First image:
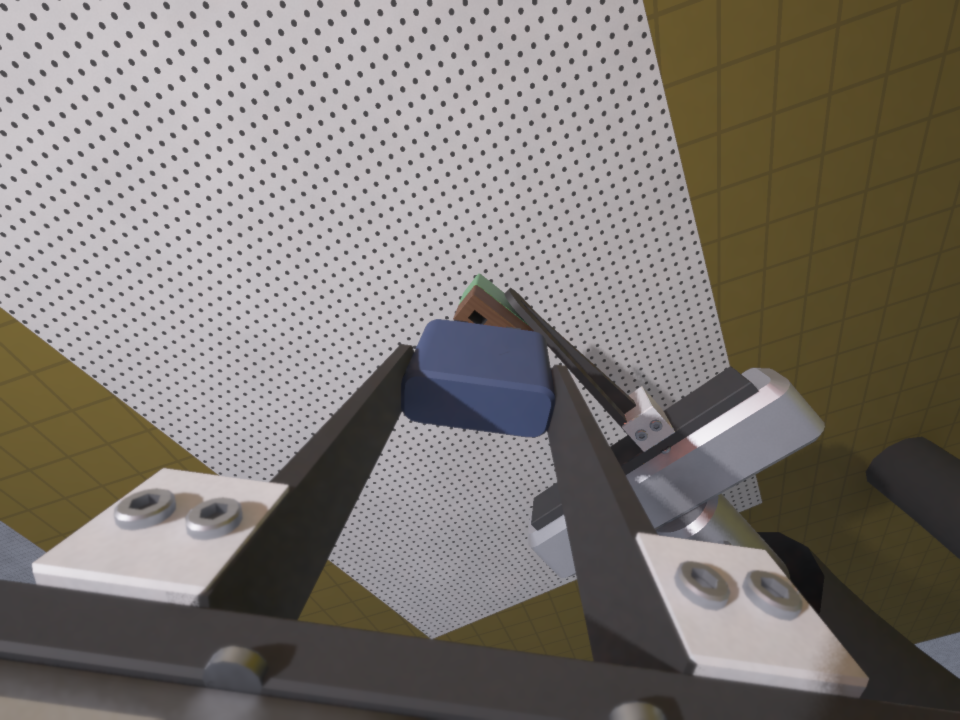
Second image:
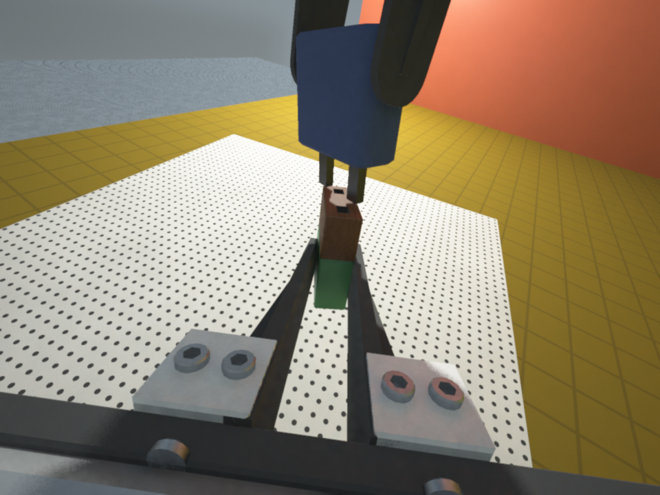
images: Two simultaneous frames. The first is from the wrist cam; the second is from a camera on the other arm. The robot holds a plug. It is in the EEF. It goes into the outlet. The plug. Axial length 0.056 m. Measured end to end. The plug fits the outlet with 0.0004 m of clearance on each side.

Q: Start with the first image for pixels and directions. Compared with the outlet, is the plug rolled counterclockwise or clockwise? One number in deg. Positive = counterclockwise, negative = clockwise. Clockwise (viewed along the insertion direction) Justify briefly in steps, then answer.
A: Across its leading end, its midline runs from (453, 323) to (520, 332)
Matched to the outlet, that would run from (459, 307) to (512, 346)
So it's rolled about 31° counterclockwise
Final answer: 31

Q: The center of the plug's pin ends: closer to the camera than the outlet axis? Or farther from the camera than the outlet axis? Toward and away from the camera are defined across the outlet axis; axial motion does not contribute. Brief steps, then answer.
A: The first image: leading end at (486, 327), outlet at (498, 334)
The second image: leading end at (339, 192), outlet at (340, 199)
Let g be the gap along the axis, d the offset away from the first image's camera, and s the offset to the right in the first image
s ≈ -4.9 mm
In the first image it looks -2.6 mm out along the axis: 0.34 g + 0.94 d + 0.04 s = -2.6
In the second image it looks 3.0 mm out along the axis: 0.95 g - 0.22 d - 0.25 s = 3.0
Solving: g = 1.2 mm, d = -3.0 mm
Final answer: Closer

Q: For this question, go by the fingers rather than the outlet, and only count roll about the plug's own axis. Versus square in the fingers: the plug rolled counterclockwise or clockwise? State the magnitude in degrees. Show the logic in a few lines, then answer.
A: Across its leading end, its midline runs from (453, 323) to (520, 332)
Square in the fingers, that would run from (453, 323) to (520, 332)
So it's rolled about 0°
Final answer: 0 degrees

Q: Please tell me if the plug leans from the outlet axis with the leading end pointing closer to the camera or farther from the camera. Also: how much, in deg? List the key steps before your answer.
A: Leading end at (486, 327)
50 mm back along its center line: (477, 395)
If it were straight, that would be at (479, 381)
The difference has a component of 15.3 px farther from the camera
At about 2.87 px/mm, that's 15.3 / 2.87 = 5.3 mm
Its rear end leans asin(5.3 / 50) = 6° that way, so its leading end points closer to the camera
Final answer: Closer, 6 degrees

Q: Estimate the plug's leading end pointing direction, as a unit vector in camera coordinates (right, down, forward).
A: [0.07, -0.49, 0.87]

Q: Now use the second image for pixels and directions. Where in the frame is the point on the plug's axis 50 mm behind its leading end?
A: (347, 54)

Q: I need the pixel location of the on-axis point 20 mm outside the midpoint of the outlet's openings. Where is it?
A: (348, 150)

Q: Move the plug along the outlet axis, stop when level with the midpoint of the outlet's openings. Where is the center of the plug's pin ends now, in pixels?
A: (339, 195)

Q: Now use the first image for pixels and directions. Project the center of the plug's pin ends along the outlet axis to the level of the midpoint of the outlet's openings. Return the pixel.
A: (487, 326)

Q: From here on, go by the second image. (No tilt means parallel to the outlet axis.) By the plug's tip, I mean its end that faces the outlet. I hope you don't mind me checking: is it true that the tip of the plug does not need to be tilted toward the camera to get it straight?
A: No

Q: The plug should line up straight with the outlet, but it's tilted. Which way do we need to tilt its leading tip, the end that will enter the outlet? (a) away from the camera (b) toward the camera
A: b

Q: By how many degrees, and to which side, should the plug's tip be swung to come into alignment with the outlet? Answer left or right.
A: 5 degrees, left

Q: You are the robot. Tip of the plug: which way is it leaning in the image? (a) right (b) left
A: a
